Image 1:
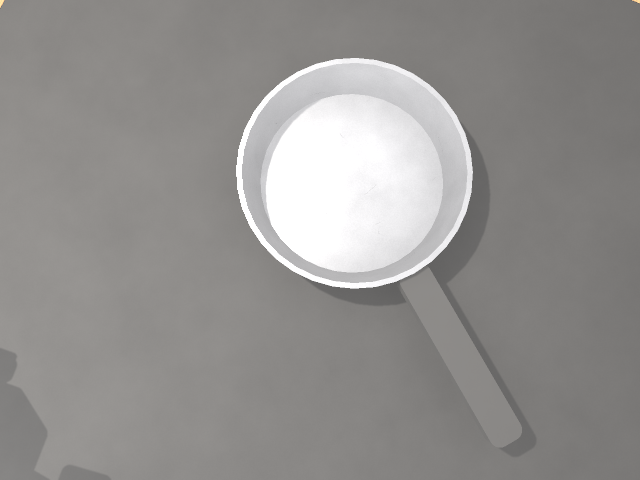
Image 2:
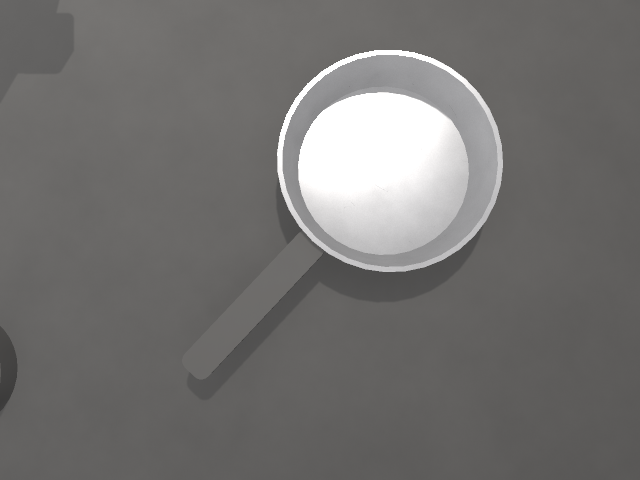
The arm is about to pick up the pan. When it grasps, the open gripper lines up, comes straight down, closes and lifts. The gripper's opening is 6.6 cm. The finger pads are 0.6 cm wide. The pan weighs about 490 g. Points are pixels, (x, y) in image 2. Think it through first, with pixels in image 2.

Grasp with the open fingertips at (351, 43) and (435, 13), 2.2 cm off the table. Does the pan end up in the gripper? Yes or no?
Way in: clear.
Between the pads: nothing. They close 1.3 cm to the side of it.
Answer: No
